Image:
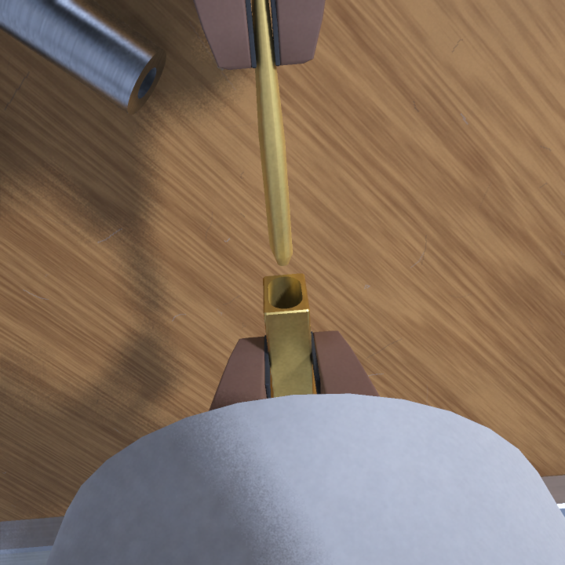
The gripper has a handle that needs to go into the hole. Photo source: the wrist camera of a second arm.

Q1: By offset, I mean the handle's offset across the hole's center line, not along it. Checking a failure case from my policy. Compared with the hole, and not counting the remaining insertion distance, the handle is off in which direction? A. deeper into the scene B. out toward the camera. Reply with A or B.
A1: A
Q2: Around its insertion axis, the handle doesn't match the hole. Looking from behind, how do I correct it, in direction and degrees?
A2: Clockwise by 10°
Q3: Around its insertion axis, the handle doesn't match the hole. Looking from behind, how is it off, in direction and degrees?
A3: Counter-clockwise by 10°
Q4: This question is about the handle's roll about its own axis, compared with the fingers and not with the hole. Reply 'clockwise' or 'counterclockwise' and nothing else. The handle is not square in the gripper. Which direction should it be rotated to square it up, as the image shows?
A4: clockwise
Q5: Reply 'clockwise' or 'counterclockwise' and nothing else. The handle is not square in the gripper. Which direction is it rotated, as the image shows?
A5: counterclockwise
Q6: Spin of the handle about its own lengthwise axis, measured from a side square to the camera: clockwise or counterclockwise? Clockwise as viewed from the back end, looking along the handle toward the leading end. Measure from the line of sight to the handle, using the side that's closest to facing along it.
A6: counterclockwise
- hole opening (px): x=285, y=291
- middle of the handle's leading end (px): x=281, y=260
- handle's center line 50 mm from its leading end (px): x=266, y=82
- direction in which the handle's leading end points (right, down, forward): [0.07, 0.83, 0.56]
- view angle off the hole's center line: 54°
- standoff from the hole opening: 0.5 mm
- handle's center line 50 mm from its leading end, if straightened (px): x=266, y=82
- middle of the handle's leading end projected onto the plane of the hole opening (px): x=281, y=261
